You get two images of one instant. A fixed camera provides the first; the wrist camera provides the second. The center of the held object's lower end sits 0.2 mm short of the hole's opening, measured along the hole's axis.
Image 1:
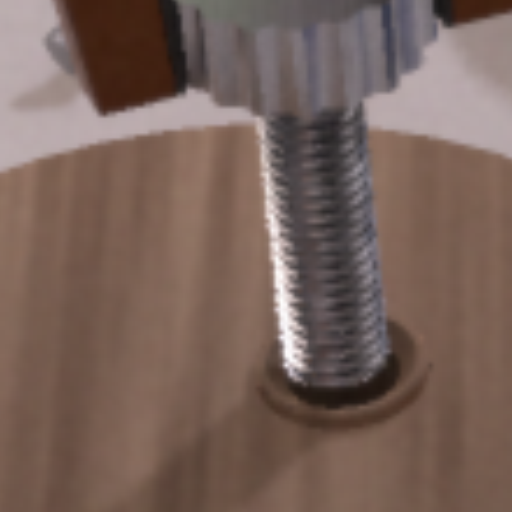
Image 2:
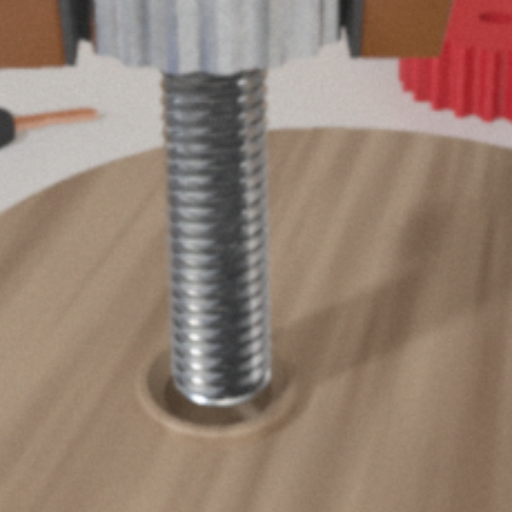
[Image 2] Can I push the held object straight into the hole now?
Yes. It's lined up and straight, so push it straight in.
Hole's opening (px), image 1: (341, 359)
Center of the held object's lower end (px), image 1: (337, 358)
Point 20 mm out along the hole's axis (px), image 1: (326, 219)
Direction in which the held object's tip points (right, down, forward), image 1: [0.10, 0.73, 0.68]
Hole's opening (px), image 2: (217, 376)
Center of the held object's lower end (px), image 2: (221, 376)
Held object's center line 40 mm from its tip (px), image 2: (213, 65)
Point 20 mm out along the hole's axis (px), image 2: (213, 228)
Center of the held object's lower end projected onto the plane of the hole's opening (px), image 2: (221, 377)
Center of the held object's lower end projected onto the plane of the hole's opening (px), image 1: (337, 359)
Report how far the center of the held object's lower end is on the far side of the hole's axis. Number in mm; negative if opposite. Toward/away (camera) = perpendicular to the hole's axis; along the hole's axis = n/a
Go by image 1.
0.1
